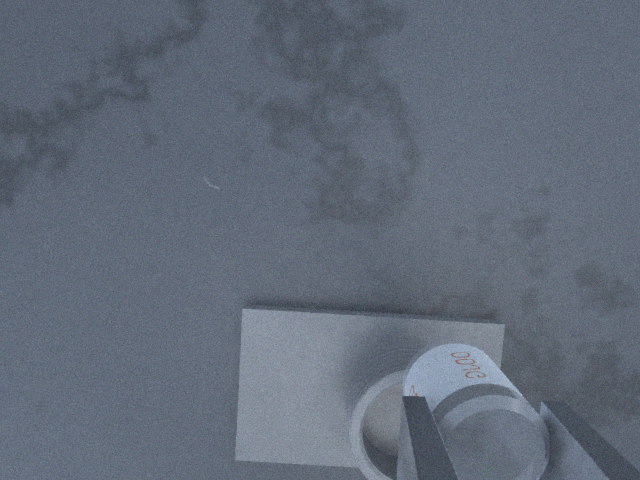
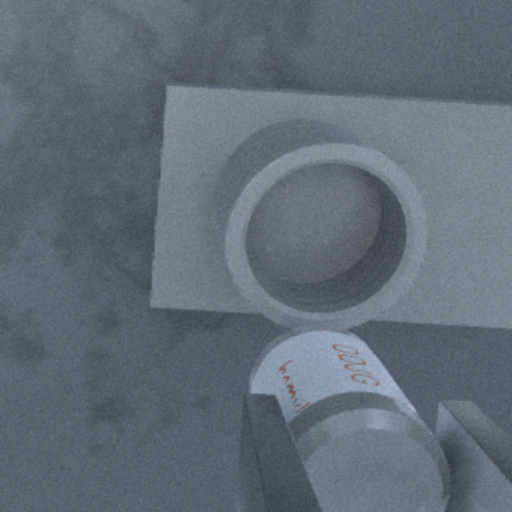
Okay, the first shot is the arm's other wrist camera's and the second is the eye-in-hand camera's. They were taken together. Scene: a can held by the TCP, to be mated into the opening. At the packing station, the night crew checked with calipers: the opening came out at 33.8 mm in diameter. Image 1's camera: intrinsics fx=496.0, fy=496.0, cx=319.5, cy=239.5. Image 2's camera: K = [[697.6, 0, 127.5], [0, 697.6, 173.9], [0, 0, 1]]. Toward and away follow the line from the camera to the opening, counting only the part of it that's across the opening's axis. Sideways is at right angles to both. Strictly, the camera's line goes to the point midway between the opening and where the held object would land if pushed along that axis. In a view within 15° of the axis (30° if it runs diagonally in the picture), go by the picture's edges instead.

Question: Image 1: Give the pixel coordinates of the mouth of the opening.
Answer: (417, 435)

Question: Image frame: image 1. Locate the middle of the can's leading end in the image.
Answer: (447, 380)

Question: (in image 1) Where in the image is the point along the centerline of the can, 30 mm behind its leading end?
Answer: (484, 442)

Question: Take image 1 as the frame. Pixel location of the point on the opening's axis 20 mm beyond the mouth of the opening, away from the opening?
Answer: (431, 470)

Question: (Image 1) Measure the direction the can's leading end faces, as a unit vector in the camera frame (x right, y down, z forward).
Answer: [-0.02, -0.18, 0.98]

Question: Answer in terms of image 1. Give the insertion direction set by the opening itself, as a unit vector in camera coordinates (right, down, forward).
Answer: [0.00, -0.09, 1.00]

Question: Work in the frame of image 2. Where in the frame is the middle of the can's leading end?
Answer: (313, 381)

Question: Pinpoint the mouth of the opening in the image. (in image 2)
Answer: (327, 242)

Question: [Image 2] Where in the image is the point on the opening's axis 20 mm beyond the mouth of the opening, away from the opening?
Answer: (356, 282)

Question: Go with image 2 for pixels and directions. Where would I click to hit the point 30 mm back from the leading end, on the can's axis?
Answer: (358, 474)

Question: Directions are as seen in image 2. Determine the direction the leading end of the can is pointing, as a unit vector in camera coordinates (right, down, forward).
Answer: [0.03, -0.19, 0.98]

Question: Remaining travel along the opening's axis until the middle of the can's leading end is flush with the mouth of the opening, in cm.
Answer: 1.5 cm

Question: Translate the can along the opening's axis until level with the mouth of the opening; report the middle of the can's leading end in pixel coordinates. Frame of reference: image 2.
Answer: (295, 343)

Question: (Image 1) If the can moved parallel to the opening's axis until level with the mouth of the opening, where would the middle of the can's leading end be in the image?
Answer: (434, 361)

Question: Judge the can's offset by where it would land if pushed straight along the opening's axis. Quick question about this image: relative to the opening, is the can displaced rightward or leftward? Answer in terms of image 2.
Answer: It's displaced leftward.

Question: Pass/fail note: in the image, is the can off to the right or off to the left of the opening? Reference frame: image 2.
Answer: Off to the left

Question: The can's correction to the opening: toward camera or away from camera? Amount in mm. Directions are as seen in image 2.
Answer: Toward camera, 18 mm.

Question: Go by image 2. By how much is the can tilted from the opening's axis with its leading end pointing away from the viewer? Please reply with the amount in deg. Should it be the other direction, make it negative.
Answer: 4.6
